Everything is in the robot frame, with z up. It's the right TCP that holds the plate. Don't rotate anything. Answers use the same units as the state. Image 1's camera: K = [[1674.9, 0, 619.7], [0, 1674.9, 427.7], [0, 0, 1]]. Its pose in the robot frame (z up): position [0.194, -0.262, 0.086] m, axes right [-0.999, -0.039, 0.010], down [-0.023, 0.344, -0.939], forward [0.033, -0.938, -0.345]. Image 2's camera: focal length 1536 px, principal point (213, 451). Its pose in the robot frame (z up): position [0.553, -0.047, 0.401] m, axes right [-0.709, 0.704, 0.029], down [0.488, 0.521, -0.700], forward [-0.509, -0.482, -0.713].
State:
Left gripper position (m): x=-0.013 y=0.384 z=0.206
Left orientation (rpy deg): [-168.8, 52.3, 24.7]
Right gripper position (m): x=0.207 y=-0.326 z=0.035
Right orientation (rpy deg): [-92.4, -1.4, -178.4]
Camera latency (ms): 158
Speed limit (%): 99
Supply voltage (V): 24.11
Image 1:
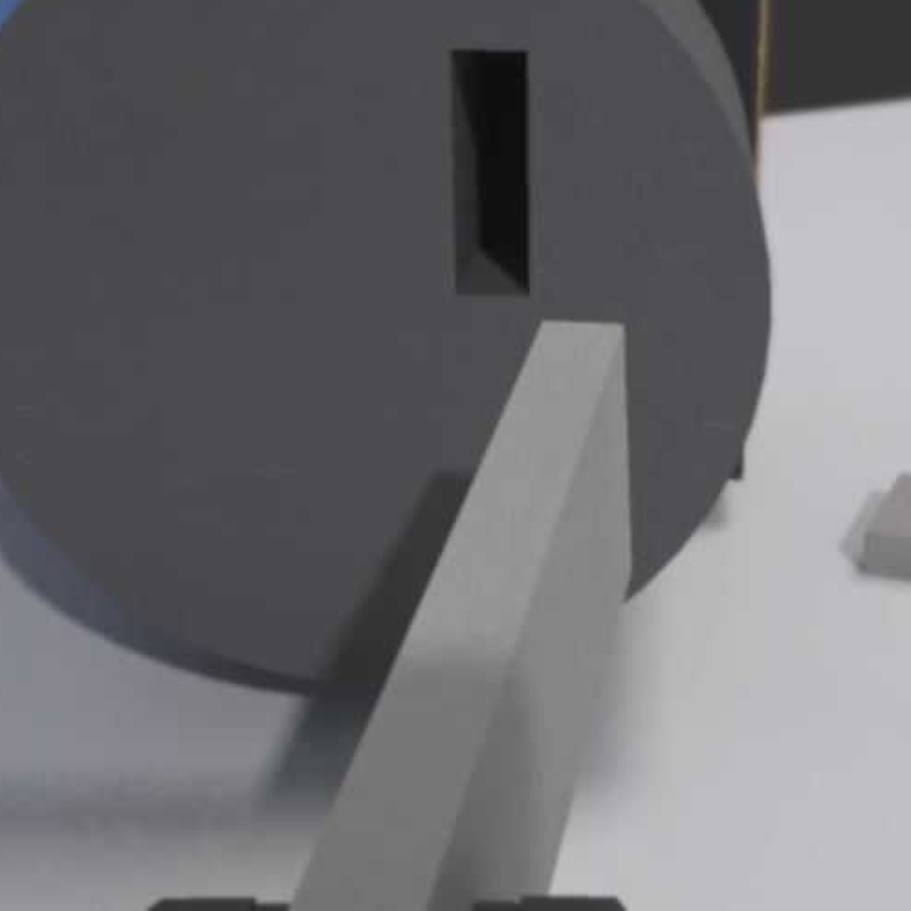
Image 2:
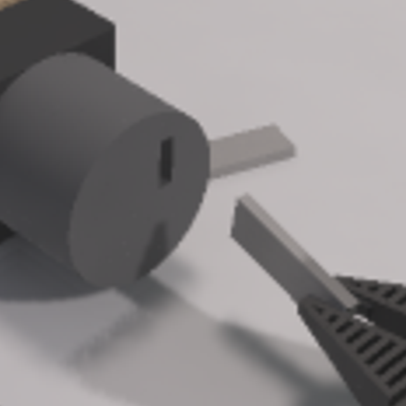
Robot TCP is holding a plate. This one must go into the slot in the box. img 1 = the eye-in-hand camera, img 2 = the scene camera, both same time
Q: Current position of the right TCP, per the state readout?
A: x=0.207 y=-0.326 z=0.035
